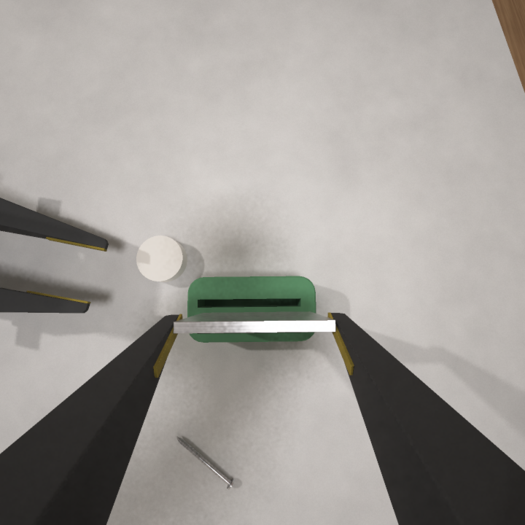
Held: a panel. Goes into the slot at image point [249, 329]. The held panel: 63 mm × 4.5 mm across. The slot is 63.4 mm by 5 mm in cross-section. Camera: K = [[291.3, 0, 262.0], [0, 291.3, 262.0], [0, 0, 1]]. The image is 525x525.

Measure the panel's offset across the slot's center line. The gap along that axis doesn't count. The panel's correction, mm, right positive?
-4 mm

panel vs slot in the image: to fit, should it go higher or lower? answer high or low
low

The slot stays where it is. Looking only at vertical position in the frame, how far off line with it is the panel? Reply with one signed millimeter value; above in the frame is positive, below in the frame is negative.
+8 mm
